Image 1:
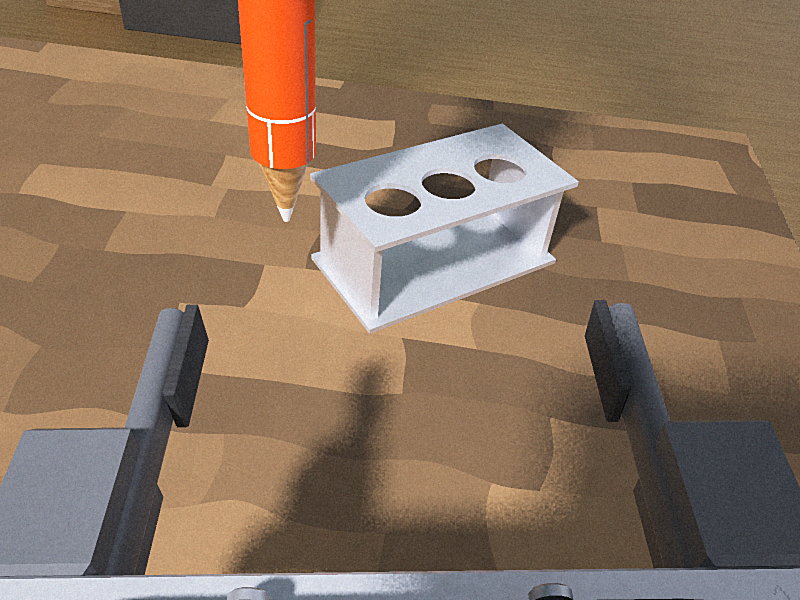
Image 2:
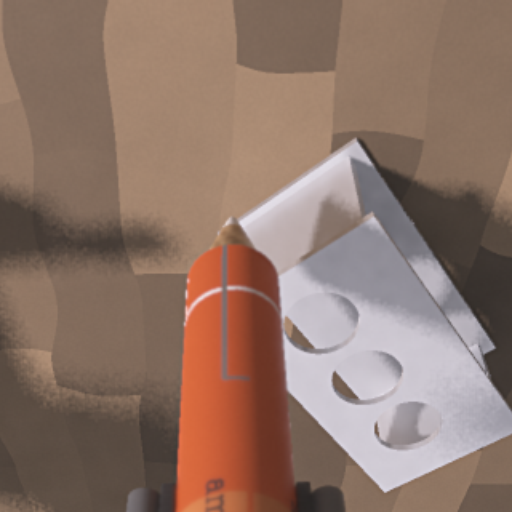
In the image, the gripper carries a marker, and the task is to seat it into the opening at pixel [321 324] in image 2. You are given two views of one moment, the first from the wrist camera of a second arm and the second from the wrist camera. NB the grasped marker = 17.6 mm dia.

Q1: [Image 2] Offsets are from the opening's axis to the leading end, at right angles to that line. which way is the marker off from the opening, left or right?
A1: left

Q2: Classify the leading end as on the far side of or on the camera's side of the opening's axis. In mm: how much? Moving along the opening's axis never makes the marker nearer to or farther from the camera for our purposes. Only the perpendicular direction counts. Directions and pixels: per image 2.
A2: Camera's side, 31.6 mm

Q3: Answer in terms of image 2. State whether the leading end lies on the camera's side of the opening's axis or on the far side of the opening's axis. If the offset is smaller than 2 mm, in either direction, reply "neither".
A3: Camera's side
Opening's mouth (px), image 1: (393, 199)
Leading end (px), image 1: (286, 219)
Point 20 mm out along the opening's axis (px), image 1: (397, 144)
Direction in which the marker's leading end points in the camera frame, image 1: [-0.07, 0.73, 0.68]
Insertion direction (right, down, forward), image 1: [-0.07, 0.73, 0.68]
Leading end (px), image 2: (232, 220)
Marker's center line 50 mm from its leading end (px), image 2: (234, 376)
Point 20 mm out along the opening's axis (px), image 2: (328, 379)
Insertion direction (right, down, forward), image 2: [-0.01, -0.74, 0.67]
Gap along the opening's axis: 3.2 mm
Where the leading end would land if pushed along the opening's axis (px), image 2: (232, 212)
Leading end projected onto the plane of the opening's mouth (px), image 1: (286, 228)

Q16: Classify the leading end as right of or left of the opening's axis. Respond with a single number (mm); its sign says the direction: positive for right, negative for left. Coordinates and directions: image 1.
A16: -32.3

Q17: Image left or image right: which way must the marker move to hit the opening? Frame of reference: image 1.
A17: Image right
